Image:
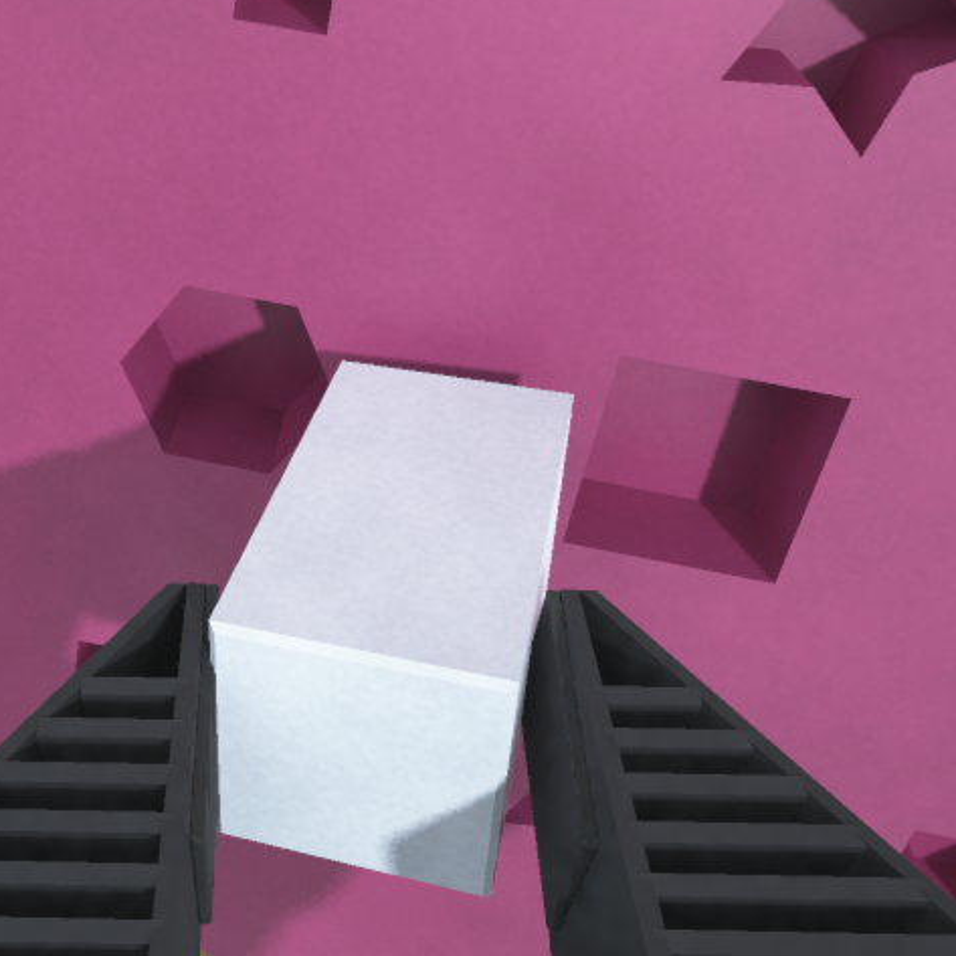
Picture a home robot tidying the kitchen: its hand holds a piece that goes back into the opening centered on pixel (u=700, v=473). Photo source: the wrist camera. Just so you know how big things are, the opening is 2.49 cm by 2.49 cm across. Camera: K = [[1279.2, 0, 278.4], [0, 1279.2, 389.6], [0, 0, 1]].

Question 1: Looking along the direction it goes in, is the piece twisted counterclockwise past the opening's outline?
Yes.
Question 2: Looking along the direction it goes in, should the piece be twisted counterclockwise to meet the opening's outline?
No.
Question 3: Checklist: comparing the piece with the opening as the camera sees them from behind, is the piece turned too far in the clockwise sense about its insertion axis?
No
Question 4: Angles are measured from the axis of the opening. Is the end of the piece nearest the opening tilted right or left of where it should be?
right
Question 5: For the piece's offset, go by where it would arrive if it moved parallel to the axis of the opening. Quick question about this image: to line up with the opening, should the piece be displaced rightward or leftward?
It should be displaced rightward.
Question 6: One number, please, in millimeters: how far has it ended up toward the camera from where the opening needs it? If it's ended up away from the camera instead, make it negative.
+8.4 mm
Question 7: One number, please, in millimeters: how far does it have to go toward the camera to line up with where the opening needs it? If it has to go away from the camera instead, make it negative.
-8.4 mm
